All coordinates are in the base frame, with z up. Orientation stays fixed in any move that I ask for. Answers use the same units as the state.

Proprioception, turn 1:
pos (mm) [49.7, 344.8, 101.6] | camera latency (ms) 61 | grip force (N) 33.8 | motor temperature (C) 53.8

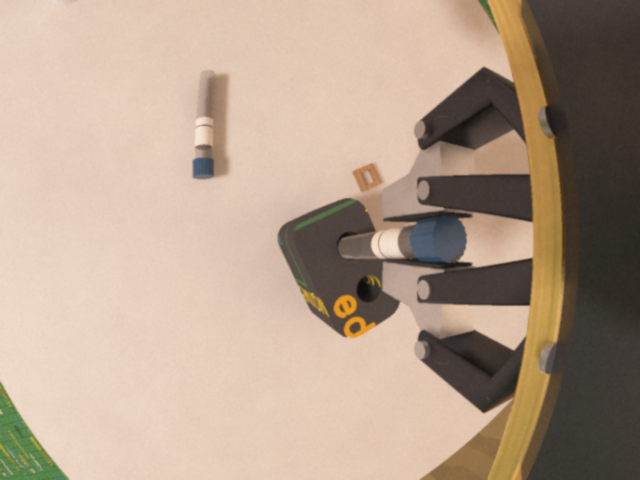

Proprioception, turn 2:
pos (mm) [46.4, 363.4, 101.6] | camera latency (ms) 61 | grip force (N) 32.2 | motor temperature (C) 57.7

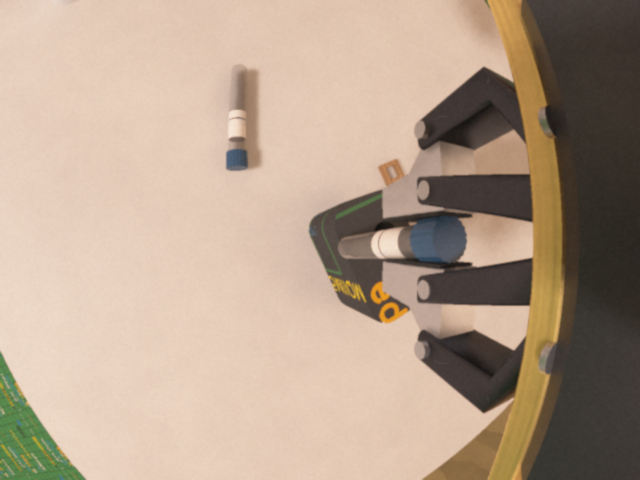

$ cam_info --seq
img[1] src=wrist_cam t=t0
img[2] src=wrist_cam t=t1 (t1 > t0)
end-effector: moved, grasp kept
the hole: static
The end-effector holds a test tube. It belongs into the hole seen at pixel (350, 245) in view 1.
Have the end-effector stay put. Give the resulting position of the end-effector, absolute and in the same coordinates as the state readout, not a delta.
[46.4, 363.4, 101.6]
